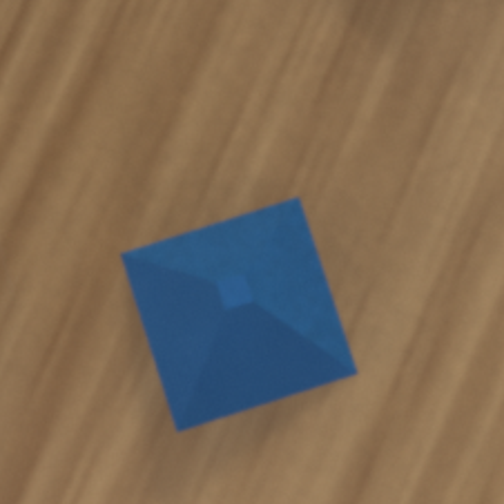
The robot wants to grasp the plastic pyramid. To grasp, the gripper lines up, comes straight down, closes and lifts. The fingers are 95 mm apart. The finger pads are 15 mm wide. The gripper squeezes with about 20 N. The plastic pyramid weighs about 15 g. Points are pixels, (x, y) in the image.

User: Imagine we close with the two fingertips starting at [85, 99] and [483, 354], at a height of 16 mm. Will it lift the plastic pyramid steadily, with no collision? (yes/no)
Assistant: no
